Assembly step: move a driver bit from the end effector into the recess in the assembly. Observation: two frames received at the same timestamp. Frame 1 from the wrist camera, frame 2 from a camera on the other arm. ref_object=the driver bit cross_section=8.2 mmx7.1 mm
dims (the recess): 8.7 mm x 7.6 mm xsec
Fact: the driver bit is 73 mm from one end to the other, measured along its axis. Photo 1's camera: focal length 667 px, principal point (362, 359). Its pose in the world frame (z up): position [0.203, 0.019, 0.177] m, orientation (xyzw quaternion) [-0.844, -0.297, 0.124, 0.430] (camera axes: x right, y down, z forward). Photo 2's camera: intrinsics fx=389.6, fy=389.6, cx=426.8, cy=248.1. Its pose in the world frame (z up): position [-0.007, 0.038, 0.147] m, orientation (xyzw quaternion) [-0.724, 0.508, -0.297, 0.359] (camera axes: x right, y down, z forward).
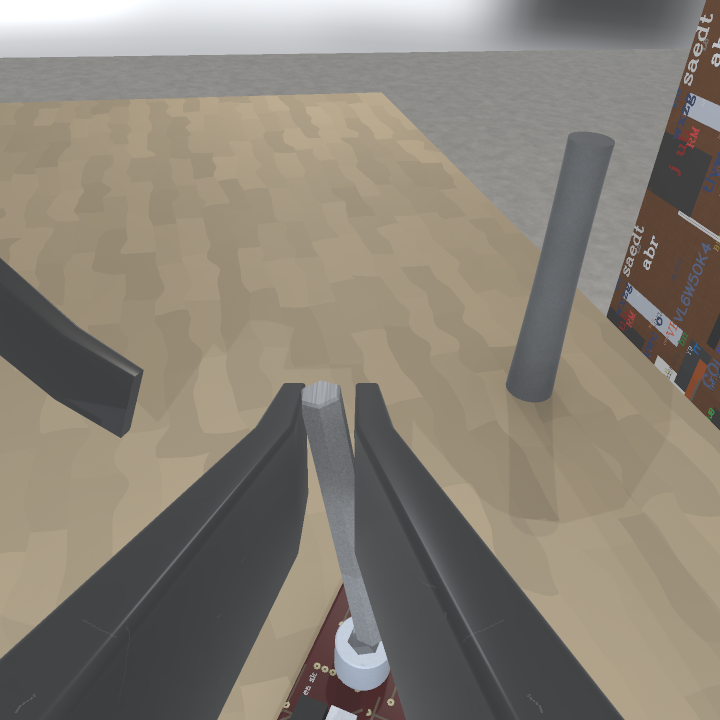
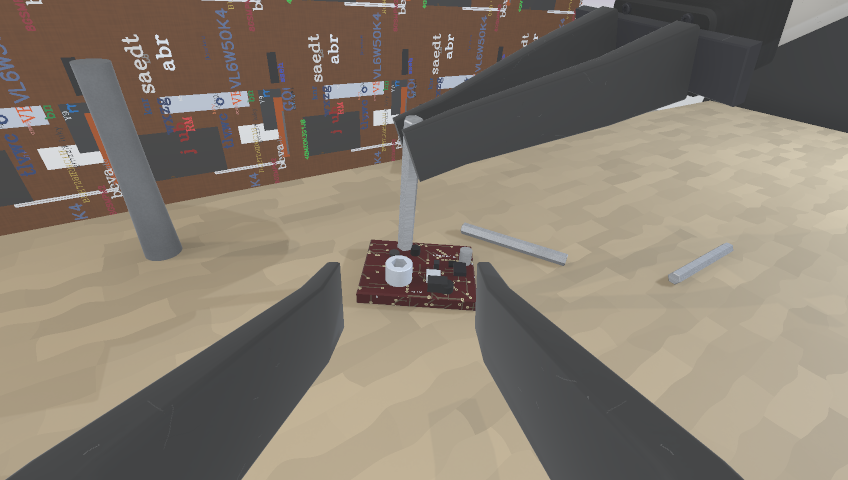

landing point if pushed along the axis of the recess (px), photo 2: (404, 260)

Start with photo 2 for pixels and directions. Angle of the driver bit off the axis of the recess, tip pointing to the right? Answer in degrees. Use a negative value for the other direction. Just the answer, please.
-1
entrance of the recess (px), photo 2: (399, 262)
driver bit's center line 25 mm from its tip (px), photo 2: (407, 210)
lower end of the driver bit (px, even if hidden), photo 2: (404, 246)
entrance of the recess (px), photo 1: (364, 639)
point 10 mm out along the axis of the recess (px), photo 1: (366, 617)

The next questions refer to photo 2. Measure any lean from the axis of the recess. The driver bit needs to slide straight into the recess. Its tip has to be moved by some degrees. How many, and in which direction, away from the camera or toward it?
11 degrees, toward the camera.

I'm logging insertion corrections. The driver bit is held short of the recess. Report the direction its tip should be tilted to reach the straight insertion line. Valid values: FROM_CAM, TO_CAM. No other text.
TO_CAM

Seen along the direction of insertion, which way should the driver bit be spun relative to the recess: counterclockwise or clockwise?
It should be spun clockwise.

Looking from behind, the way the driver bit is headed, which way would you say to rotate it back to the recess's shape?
Clockwise.
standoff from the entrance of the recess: 9 mm
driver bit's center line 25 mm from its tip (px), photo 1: (357, 565)
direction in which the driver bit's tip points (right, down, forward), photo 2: [-0.09, 0.70, 0.71]
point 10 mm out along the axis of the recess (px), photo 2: (399, 247)
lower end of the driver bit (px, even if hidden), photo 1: (372, 631)
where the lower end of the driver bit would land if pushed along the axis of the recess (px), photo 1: (370, 652)
